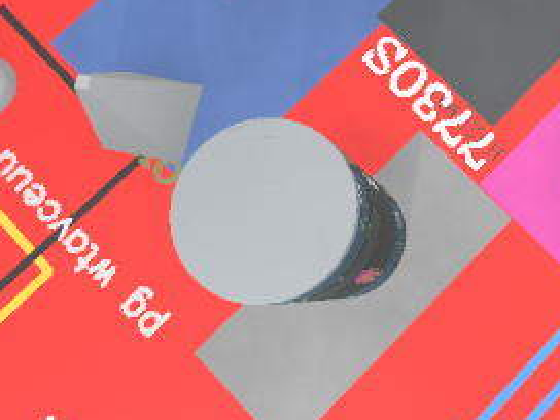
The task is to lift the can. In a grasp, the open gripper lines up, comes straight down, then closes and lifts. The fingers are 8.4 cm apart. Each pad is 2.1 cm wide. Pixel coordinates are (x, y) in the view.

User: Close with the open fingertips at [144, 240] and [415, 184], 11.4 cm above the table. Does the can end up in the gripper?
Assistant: Yes
